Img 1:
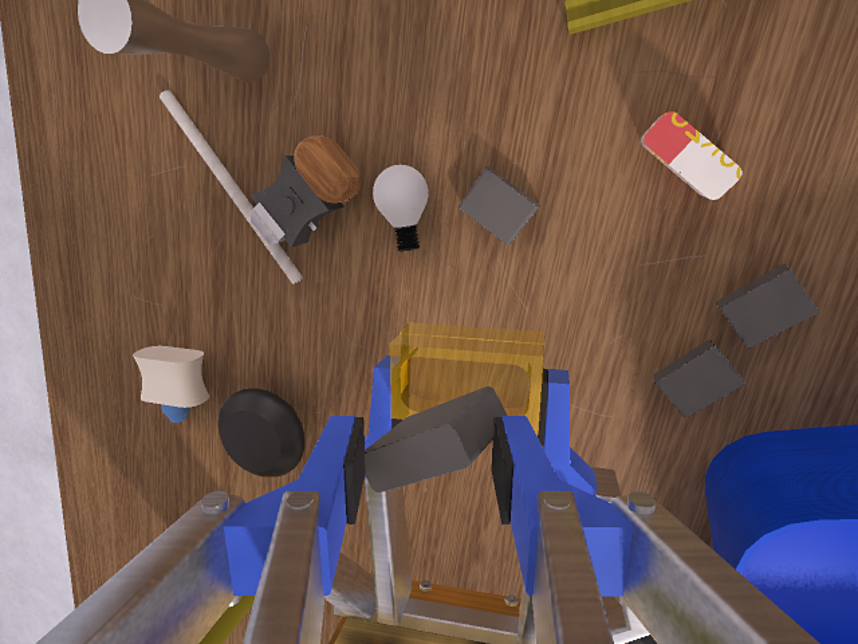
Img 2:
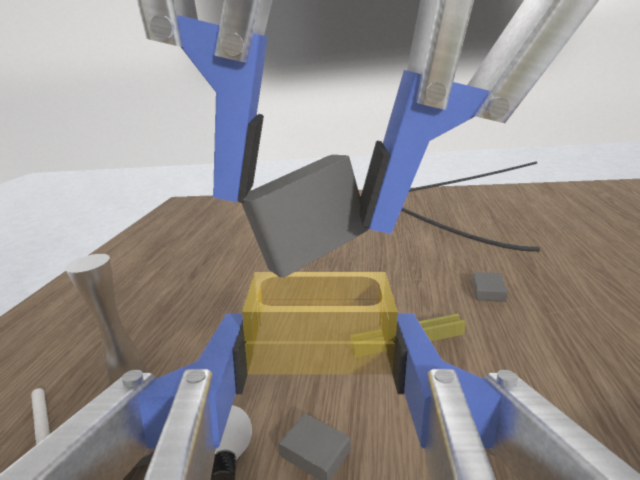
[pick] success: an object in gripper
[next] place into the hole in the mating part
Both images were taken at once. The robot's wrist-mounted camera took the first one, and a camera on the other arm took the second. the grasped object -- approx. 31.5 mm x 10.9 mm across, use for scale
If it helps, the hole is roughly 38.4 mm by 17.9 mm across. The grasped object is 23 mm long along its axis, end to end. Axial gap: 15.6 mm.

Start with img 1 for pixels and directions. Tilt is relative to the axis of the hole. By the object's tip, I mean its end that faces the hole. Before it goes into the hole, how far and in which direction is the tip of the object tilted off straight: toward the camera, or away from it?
5.9° toward the camera

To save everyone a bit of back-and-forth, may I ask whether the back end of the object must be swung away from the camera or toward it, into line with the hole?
Toward

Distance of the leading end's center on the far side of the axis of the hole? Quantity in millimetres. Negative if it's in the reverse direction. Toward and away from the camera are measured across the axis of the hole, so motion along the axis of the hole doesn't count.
2

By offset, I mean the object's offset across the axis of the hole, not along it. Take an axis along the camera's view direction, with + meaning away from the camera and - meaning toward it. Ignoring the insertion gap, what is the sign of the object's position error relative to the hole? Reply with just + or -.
+

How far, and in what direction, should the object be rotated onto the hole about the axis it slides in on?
31.7 degrees clockwise

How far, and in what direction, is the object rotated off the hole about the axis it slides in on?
31.7 degrees counterclockwise

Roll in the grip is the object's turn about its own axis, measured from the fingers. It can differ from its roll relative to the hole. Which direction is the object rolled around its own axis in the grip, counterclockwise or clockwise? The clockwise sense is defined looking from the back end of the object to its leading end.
Counterclockwise

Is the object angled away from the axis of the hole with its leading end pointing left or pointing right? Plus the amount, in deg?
Right, 15.9 deg

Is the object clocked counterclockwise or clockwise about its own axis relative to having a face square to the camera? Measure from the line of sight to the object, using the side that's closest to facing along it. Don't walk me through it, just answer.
Clockwise
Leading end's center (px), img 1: (454, 420)
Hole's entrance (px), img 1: (463, 389)
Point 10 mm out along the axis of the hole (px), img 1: (457, 403)
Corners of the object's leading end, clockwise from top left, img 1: (403, 418), (492, 384), (511, 422), (420, 452)
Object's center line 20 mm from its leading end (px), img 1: (416, 455)
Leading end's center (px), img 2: (319, 248)
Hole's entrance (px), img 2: (320, 290)
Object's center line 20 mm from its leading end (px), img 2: (298, 185)
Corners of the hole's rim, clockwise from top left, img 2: (262, 276), (377, 276), (385, 305), (254, 305)
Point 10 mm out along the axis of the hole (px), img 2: (320, 261)
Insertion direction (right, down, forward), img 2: [0.00, 0.92, 0.40]
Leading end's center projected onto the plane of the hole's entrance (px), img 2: (319, 294)
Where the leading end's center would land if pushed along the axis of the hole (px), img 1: (463, 396)
